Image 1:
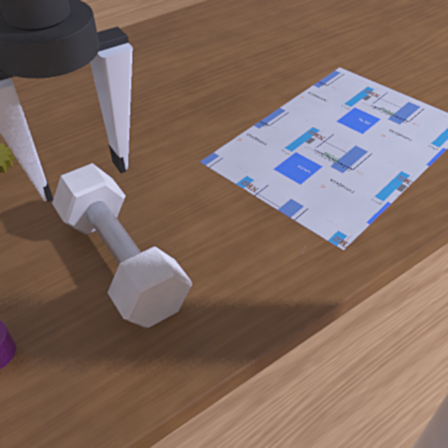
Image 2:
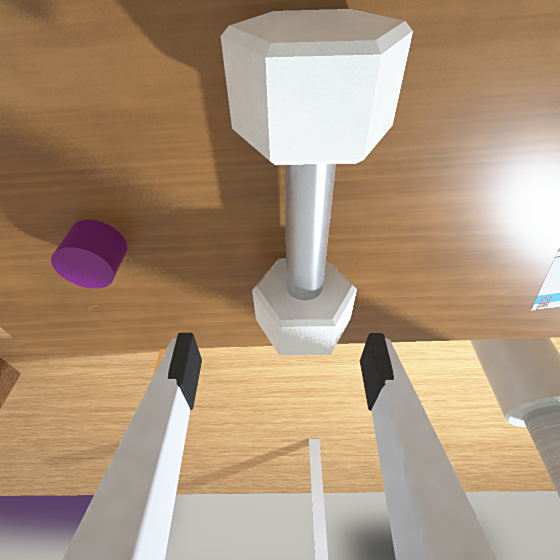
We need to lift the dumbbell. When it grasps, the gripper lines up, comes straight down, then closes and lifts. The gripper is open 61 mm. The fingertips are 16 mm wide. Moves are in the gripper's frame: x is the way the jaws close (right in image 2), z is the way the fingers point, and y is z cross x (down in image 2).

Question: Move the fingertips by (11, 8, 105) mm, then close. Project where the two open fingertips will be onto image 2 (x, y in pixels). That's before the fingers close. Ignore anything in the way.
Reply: (249, 203) and (350, 204)

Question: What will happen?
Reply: It's held firmly, and lifts cleanly.
